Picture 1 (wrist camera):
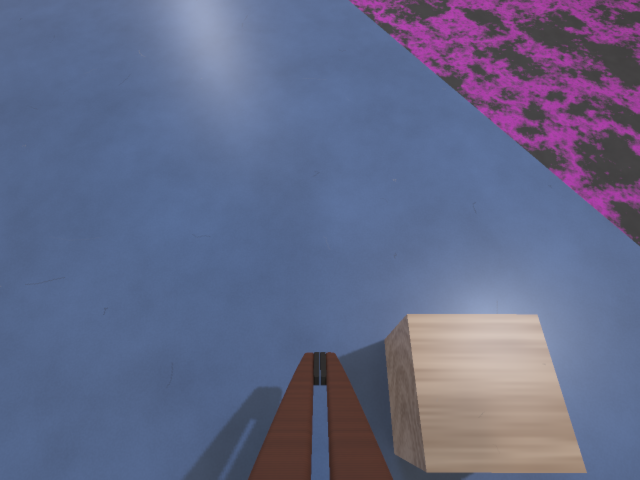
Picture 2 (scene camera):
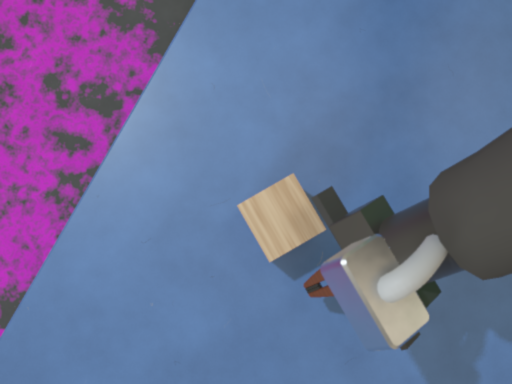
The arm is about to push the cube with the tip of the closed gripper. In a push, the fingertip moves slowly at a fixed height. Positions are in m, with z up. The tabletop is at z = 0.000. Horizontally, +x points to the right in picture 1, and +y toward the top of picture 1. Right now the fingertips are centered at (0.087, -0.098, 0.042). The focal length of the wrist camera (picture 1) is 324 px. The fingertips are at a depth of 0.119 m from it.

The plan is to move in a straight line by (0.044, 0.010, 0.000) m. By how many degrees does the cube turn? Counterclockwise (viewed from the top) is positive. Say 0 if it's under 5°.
-24

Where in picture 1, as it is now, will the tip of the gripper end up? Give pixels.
(436, 328)
